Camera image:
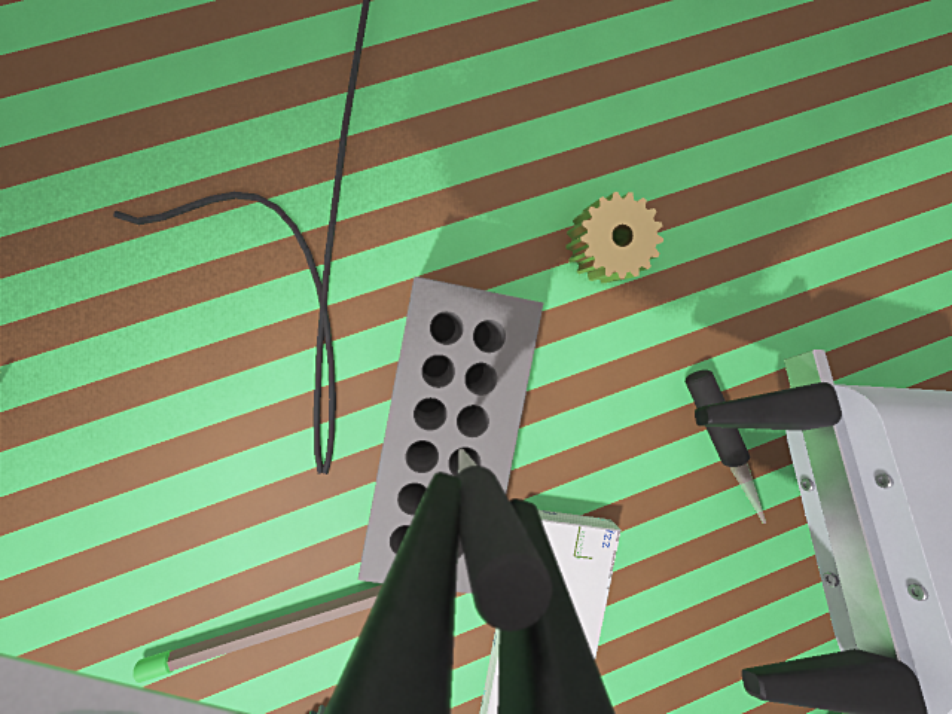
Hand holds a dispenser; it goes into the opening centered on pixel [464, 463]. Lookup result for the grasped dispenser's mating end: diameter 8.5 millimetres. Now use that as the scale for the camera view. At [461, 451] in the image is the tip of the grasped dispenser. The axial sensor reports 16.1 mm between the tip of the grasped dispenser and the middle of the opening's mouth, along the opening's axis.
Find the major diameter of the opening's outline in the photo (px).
33 px
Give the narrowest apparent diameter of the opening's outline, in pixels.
32 px
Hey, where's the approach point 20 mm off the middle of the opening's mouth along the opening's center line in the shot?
[471, 481]
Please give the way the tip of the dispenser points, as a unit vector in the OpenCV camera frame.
[-0.12, -0.06, 0.99]
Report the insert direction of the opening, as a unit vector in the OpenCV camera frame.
[-0.12, -0.06, 0.99]
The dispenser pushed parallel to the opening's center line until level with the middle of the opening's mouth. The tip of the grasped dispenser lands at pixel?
[456, 439]
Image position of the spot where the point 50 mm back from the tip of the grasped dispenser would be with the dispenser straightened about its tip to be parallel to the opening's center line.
[483, 512]
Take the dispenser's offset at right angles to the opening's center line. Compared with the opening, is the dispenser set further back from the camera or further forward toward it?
Further forward
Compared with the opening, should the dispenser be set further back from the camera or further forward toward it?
Further back
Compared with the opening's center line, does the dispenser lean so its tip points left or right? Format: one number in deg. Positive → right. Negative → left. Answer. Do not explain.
0
